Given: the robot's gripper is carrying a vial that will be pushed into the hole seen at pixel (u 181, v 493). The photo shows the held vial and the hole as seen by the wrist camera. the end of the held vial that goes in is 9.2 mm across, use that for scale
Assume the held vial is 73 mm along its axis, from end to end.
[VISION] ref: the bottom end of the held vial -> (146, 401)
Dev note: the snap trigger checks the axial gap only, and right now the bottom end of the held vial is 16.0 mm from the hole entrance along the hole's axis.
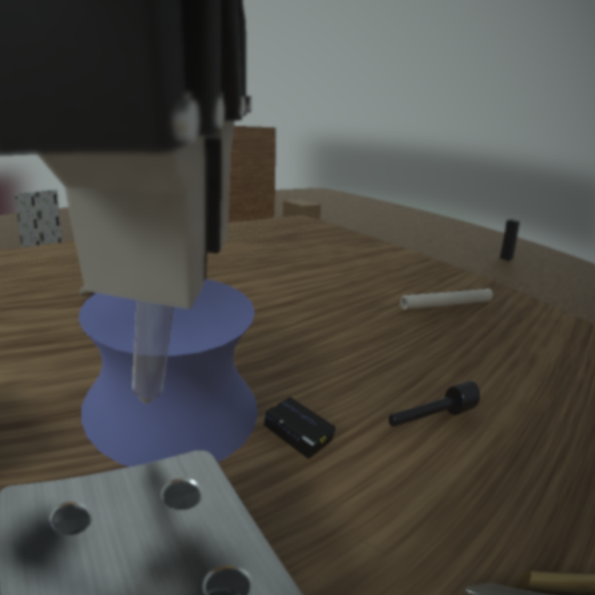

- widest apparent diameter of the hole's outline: 37 px
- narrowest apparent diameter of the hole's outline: 29 px
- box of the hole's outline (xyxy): [163, 479, 200, 508]
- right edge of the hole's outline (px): (200, 492)
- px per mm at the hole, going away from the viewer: 2.6
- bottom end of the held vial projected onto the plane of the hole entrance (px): (148, 435)
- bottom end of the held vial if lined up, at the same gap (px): (182, 461)
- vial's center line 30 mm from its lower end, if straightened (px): (140, 320)
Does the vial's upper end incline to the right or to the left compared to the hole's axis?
right
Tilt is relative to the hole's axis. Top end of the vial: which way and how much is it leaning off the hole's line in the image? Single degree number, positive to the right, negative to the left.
6°
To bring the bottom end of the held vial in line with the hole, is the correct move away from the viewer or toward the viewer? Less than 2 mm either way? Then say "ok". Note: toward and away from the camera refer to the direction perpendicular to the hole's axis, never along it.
toward
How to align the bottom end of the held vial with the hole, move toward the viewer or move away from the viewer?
toward
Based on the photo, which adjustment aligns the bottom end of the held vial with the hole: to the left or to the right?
right
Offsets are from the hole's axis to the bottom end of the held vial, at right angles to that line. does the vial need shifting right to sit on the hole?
yes
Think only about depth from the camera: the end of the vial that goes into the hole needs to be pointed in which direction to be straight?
Toward the camera
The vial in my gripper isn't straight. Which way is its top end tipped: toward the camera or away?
Toward the camera.
